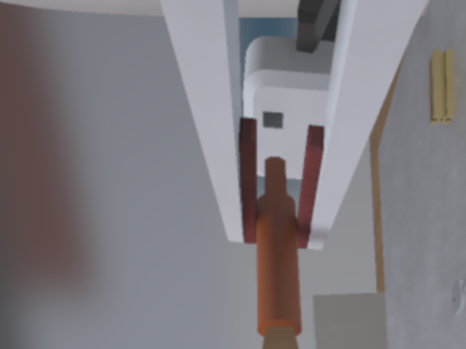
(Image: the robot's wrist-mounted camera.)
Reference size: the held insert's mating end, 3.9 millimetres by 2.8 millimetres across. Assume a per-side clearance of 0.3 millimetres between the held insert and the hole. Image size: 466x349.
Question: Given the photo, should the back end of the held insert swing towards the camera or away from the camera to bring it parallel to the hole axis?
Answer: Towards
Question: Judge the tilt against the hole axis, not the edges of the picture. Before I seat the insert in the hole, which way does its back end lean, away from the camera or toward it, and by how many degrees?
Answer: Away from the camera, by 3 degrees.
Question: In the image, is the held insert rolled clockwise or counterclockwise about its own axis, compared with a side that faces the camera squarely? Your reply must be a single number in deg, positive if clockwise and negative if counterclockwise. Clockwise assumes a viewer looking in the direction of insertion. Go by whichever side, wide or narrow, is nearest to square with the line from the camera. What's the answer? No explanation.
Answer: +2
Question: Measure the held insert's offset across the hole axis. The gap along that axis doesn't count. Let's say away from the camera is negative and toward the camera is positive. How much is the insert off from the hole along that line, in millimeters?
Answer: +5.6 mm
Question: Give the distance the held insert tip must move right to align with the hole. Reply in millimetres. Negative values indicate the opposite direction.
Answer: -0.5
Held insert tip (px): (274, 159)
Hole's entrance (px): (273, 120)
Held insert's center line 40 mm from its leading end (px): (279, 326)
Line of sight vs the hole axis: 29°
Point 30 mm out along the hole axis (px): (270, 210)
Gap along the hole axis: 22.8 mm
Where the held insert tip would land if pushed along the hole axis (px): (276, 93)
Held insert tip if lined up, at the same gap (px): (271, 186)
